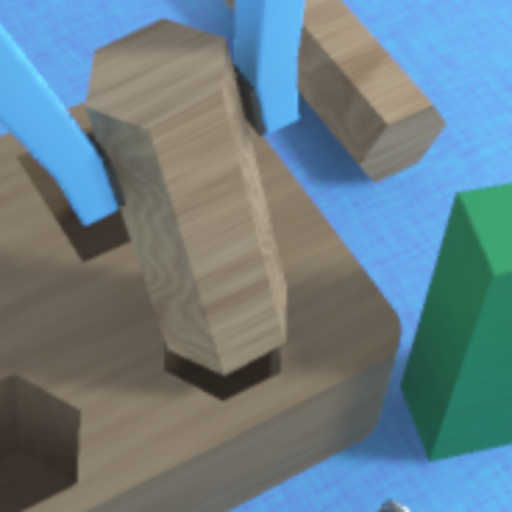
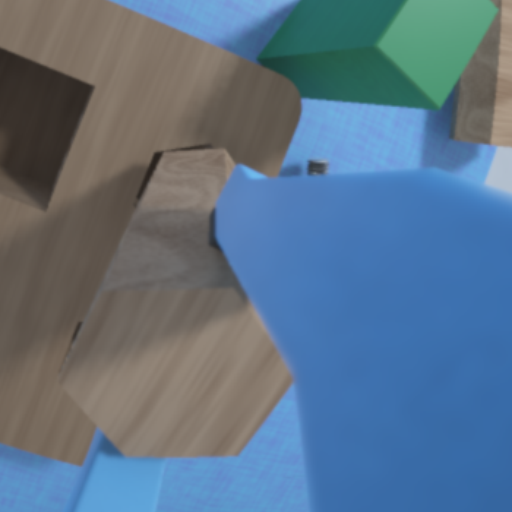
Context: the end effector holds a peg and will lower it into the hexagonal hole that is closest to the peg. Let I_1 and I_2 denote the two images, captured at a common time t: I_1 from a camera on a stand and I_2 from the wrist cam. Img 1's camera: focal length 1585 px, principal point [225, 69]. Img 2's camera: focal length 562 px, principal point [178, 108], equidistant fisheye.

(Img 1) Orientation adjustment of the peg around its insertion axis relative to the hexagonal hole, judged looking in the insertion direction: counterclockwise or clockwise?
counterclockwise

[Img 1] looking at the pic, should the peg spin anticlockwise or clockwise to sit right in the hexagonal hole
anticlockwise

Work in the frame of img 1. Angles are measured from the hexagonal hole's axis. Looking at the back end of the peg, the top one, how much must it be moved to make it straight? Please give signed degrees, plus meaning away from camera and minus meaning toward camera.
-3°

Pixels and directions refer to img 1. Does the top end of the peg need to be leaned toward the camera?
Yes

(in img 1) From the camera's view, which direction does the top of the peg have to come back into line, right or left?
Right

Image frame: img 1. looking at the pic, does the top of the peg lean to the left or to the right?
left

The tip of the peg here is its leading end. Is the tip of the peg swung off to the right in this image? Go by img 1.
Yes.

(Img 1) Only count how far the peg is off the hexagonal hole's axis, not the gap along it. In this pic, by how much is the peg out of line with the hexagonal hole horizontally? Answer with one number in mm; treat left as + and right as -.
-1 mm

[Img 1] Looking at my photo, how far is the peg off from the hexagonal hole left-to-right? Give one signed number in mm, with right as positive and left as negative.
+1 mm

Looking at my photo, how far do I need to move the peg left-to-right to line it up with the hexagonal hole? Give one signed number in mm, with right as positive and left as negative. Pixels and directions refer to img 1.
-1 mm
